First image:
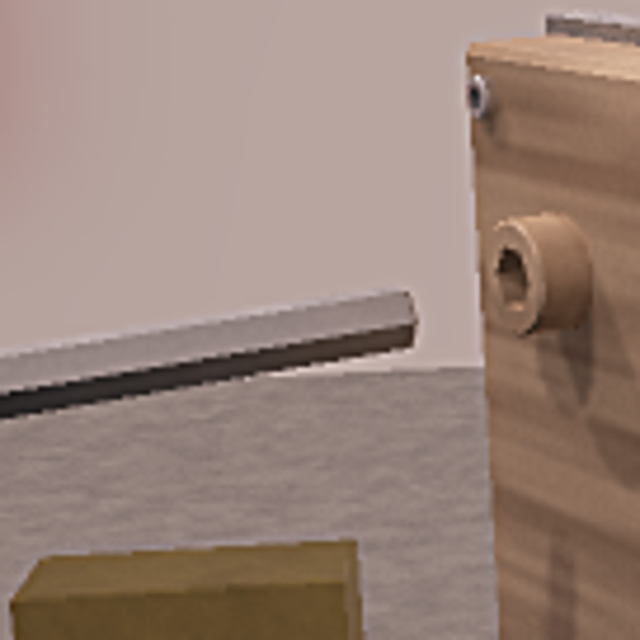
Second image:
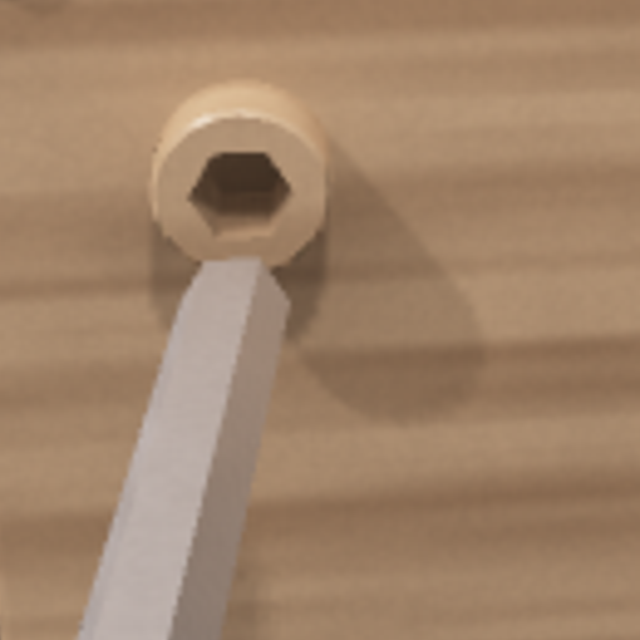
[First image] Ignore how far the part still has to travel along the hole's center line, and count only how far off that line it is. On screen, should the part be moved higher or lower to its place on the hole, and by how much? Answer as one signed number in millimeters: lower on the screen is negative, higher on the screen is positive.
+2.1 mm
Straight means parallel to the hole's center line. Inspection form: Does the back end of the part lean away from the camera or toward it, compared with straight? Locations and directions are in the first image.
The back end leans 5° away from the camera.
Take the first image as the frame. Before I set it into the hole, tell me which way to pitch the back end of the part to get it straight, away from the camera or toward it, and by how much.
Toward the camera by 5°
